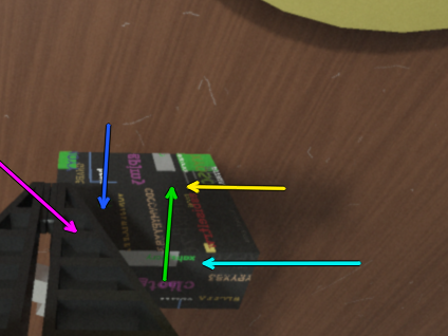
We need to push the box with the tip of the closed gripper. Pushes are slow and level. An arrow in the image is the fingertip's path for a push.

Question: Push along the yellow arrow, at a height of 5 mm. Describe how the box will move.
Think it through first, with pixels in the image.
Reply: The push goes from (284, 188) to (188, 186).
In the image, it goes mostly left.
The center of mass is at (139, 221). Projected to the push's height, it's at (133, 184).
The push's line passes through the center of mass.
Pushing left, through the center of mass, slides it with almost no turn.
Answer: It slides along with almost no turn.
